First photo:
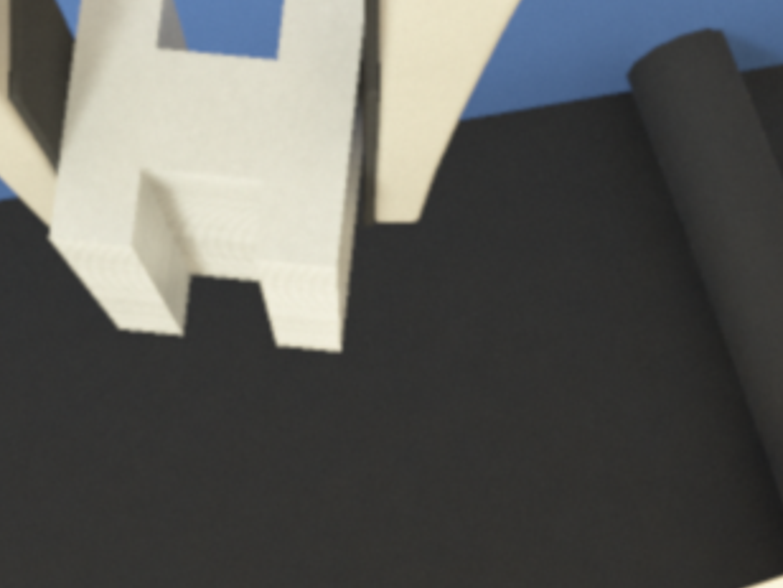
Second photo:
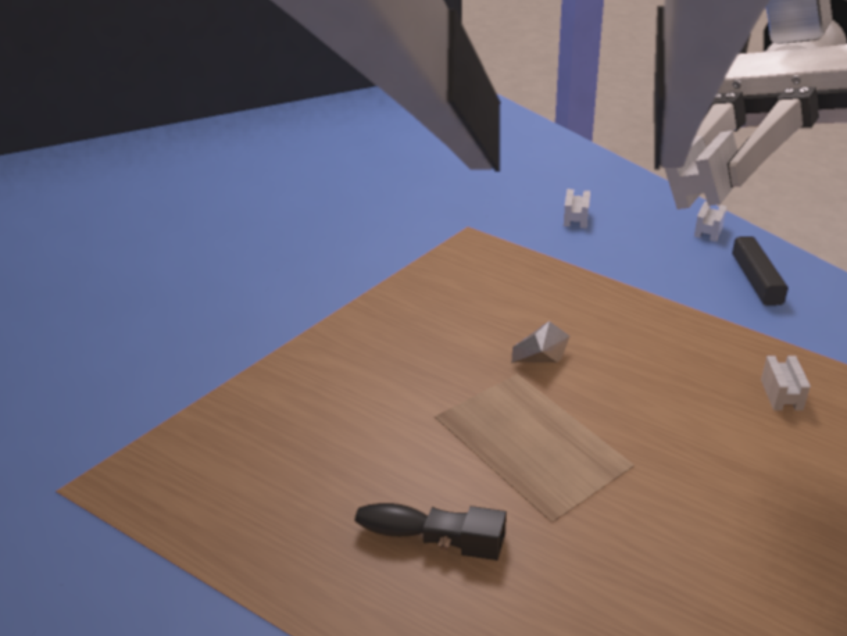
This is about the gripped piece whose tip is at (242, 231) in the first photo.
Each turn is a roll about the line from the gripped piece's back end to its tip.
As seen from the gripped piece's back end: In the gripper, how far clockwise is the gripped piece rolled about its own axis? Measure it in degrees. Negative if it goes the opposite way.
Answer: 7
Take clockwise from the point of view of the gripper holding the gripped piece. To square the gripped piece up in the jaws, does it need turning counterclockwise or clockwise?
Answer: Counterclockwise
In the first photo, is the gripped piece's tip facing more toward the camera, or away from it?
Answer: Away
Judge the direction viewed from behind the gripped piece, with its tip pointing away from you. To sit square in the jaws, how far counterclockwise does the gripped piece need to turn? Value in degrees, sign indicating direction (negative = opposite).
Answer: 7
